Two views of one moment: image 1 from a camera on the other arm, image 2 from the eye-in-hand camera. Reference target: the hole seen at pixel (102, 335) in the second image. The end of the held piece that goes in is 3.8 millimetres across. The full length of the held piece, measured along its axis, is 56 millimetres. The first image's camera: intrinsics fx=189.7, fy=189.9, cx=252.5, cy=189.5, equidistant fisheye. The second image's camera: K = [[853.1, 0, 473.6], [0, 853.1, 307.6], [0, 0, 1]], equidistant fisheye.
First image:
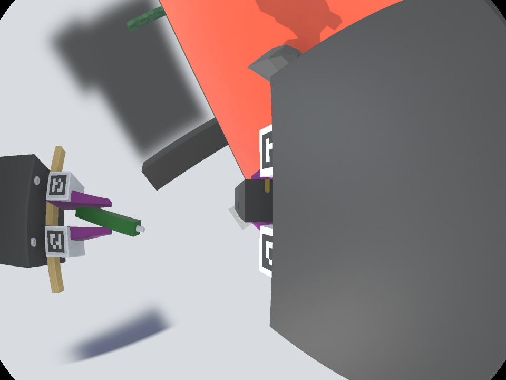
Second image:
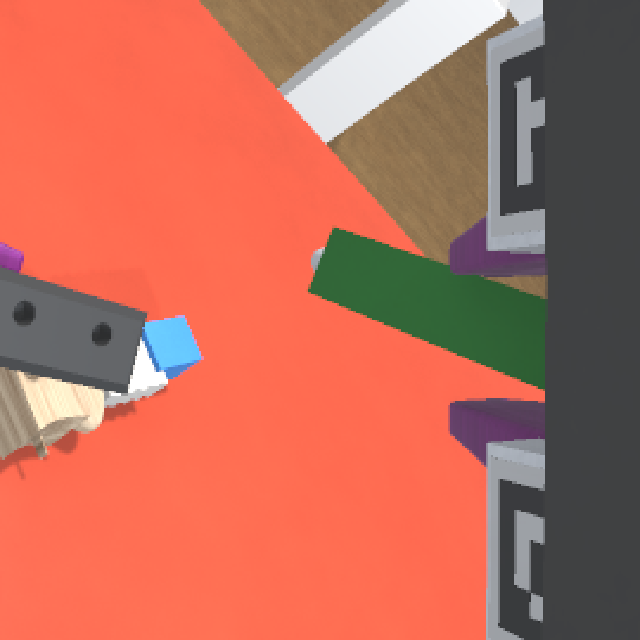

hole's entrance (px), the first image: (235, 201)
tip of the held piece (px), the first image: (143, 230)
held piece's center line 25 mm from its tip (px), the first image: (111, 220)
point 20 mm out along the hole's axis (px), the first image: (200, 201)
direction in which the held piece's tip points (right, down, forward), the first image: [0.98, 0.18, 0.10]
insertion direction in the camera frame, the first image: [0.99, 0.00, 0.13]
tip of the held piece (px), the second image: (318, 259)
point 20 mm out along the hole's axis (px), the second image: (164, 352)
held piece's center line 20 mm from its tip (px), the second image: (435, 303)
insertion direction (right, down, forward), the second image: [-0.82, -0.12, 0.56]
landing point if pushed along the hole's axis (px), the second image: (104, 235)
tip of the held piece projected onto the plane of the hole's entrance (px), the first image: (235, 232)
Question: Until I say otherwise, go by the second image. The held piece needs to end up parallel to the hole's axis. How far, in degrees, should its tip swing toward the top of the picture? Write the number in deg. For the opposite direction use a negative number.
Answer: -10.2
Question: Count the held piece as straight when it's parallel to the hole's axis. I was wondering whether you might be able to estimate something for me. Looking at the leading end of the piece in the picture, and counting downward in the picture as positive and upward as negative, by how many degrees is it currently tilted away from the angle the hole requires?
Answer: -10.2°
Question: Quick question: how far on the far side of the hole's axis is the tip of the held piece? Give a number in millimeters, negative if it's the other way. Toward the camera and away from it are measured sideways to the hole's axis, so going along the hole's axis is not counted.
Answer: -3.5
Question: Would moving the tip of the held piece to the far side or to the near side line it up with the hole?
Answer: far side
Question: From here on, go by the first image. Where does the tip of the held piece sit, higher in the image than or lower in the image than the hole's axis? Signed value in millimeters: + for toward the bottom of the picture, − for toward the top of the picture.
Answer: 17.4
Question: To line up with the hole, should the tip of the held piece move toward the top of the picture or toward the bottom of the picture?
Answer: up
